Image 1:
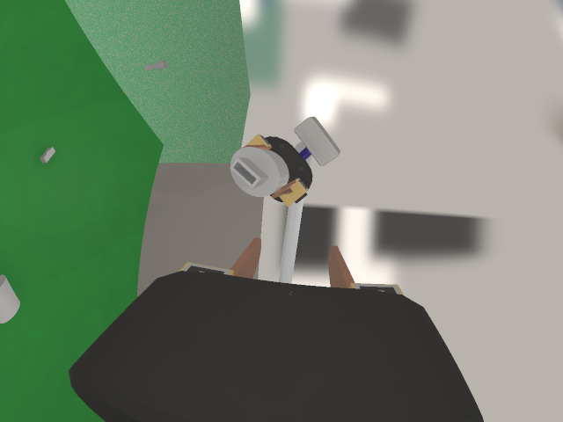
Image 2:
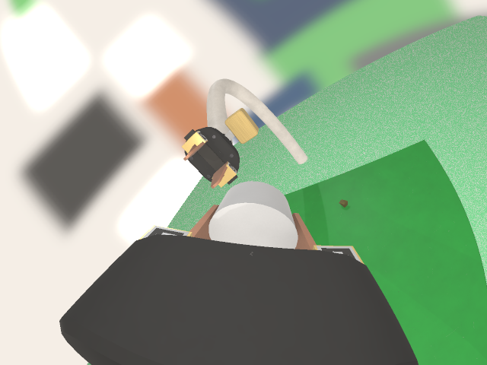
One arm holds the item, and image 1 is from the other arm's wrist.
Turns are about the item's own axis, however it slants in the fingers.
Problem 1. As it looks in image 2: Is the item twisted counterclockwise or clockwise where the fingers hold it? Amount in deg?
Clockwise, 8.1 degrees

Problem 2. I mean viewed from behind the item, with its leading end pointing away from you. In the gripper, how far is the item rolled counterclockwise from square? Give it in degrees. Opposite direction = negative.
-8.1

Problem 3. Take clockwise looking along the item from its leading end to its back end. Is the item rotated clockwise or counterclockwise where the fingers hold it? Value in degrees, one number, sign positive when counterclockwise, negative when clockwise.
8.1
